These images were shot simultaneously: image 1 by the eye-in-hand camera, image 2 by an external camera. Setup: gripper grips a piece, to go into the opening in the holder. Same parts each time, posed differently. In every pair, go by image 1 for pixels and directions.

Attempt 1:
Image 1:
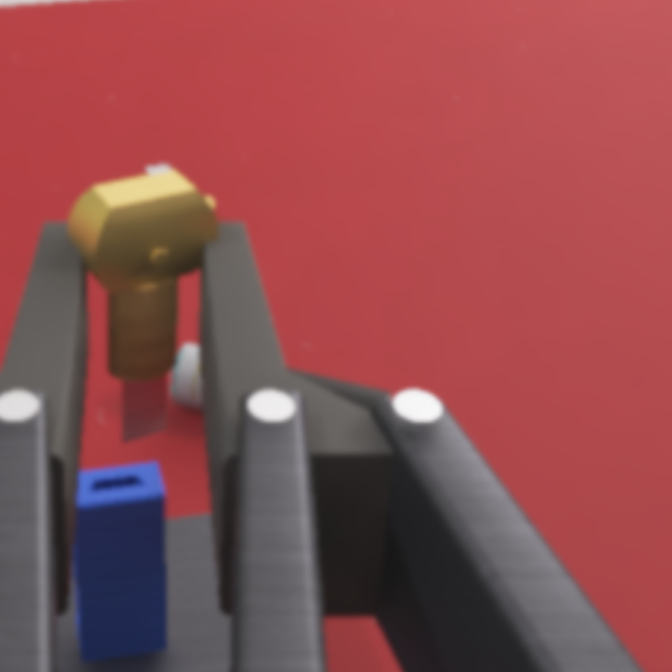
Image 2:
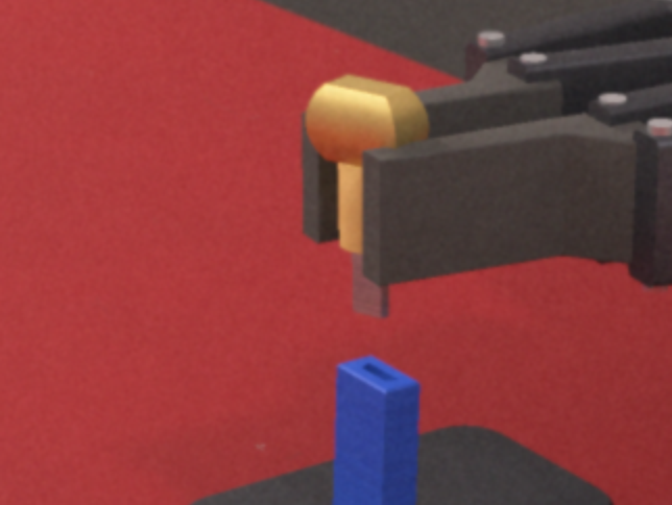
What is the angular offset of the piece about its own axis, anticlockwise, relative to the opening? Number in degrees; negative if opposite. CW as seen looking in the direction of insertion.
17
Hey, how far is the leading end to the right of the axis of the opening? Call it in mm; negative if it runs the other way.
4.2
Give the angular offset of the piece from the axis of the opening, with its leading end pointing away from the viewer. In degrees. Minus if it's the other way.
-2
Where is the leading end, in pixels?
(142, 434)
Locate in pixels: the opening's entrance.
(115, 483)
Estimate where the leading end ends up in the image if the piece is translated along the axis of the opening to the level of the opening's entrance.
(143, 483)

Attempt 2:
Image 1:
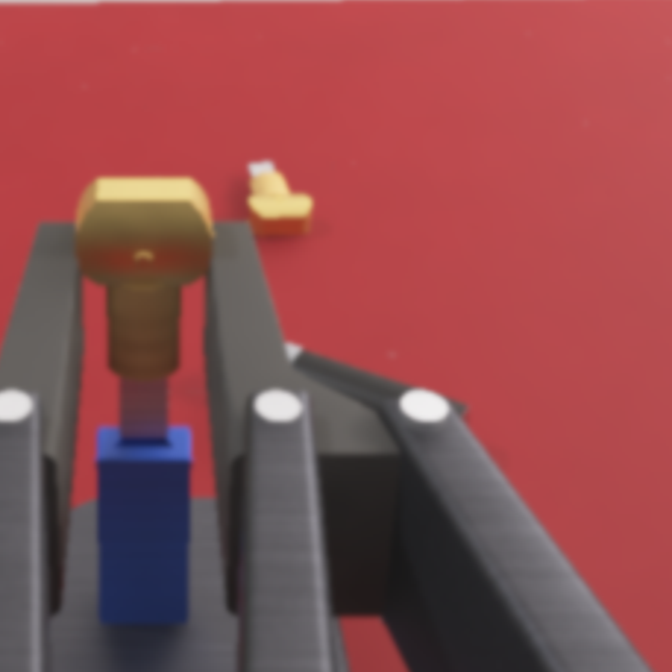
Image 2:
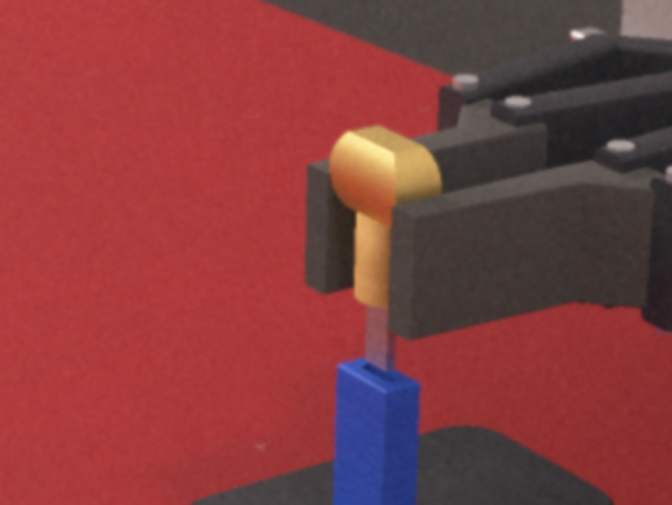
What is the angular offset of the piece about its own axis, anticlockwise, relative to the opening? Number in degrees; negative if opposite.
0
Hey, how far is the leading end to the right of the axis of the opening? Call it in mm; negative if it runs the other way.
0.0
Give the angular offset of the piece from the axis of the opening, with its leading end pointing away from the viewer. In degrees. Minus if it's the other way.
0
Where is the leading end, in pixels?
(143, 433)
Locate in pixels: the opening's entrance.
(143, 441)
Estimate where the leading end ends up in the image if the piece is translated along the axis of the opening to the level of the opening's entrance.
(143, 441)

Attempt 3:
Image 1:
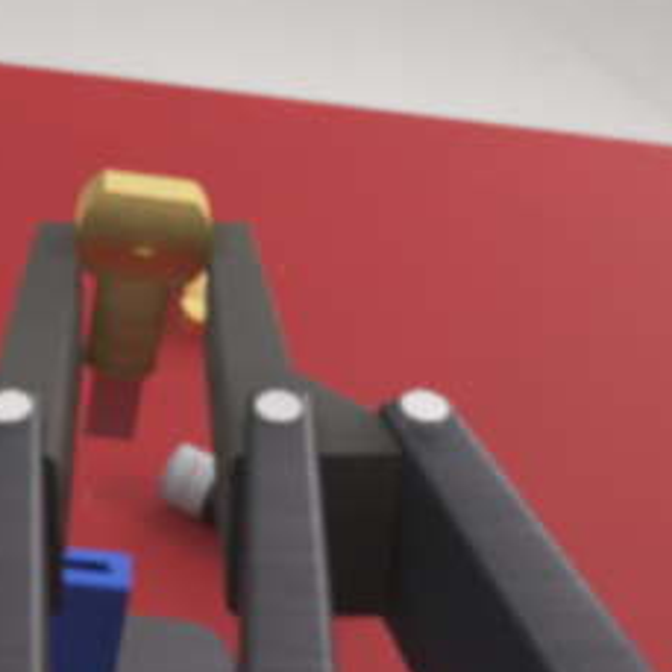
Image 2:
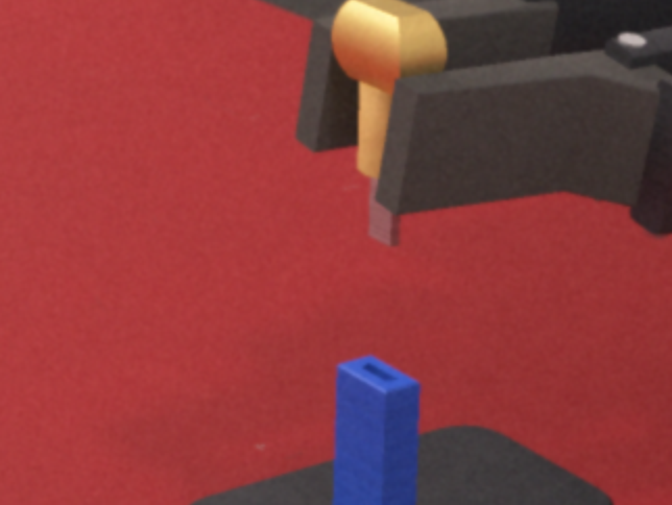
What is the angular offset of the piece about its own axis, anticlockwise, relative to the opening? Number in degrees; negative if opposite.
0
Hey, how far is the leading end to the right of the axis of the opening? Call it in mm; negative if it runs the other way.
0.0
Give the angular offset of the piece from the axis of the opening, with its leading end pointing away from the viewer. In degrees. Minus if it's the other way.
0
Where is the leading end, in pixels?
(108, 435)
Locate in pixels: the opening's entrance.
(86, 565)
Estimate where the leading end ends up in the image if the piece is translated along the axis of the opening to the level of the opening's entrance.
(86, 565)

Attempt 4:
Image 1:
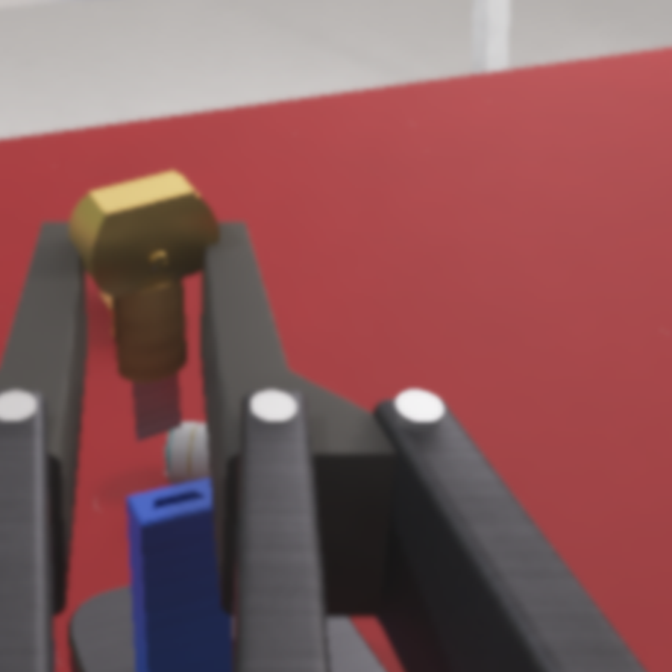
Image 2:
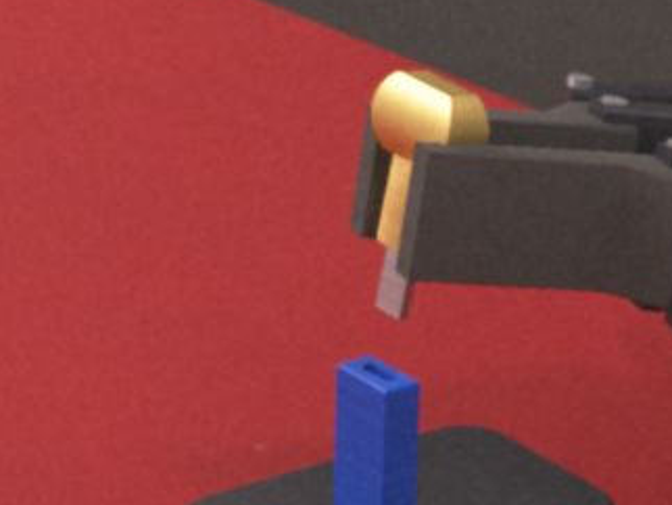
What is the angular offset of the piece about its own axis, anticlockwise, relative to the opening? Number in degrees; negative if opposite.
5
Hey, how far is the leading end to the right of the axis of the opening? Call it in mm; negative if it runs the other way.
-2.4
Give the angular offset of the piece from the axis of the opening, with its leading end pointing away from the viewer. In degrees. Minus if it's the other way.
10
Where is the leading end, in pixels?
(157, 431)
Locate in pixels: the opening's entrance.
(176, 499)
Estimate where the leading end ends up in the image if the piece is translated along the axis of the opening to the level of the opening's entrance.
(160, 502)
